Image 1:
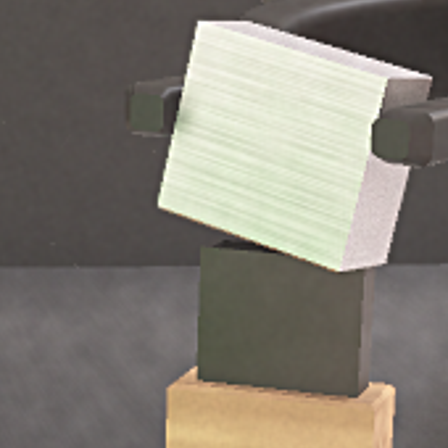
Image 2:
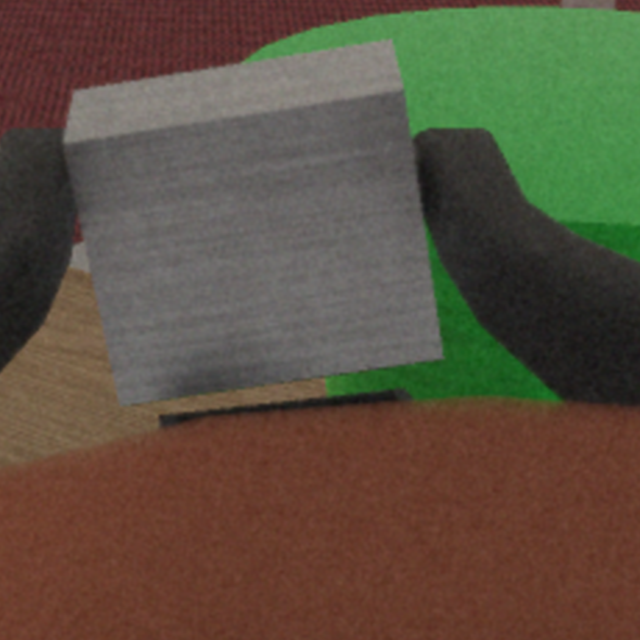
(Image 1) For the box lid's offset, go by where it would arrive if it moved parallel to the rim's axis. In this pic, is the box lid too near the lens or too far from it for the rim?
Too near
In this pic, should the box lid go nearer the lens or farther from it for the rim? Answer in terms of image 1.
Farther
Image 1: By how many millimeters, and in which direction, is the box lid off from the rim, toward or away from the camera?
6.4 mm toward the camera
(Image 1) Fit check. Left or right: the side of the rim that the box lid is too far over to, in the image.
Left
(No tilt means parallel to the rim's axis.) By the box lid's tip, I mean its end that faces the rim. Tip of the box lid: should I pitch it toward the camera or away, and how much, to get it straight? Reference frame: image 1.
Toward, 2°
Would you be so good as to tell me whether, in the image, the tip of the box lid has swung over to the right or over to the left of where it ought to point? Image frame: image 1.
It has swung 11° over to the left.
